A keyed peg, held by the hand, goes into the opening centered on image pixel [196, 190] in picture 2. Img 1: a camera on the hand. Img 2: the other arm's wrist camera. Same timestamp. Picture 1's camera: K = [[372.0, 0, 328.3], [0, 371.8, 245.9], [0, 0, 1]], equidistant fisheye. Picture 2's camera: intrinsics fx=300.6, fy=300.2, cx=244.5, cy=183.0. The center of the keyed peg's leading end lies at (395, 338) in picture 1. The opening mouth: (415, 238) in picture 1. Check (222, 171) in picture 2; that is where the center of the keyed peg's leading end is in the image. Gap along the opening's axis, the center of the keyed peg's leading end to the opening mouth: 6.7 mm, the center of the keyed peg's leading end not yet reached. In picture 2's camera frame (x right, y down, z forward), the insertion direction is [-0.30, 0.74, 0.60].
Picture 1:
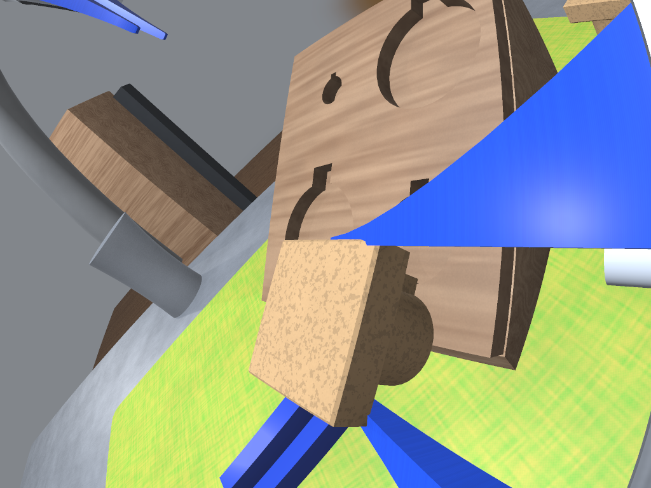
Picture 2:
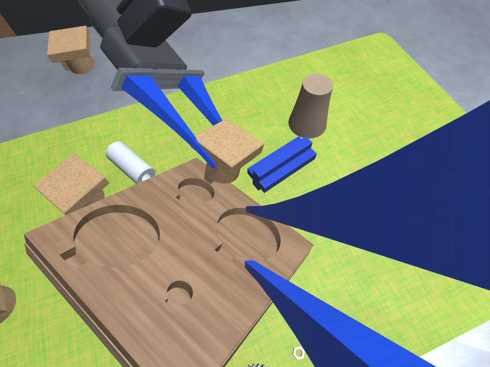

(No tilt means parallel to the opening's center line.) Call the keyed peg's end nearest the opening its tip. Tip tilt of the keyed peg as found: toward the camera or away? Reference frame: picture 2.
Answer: As found, the tip is tilted 10° away from the camera.
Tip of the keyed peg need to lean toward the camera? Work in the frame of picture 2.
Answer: Yes
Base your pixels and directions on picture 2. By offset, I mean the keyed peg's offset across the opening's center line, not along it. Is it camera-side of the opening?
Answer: No.
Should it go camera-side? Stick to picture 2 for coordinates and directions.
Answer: Yes.
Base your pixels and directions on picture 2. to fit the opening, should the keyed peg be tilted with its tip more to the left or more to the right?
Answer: left
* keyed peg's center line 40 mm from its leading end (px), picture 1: (316, 321)
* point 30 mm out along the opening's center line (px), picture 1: (362, 226)
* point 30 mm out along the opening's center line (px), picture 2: (202, 167)
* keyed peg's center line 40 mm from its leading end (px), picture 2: (228, 144)
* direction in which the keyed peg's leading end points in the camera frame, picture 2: [-0.20, 0.65, 0.73]
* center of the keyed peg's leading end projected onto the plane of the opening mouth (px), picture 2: (220, 175)
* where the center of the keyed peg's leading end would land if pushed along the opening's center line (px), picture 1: (406, 337)
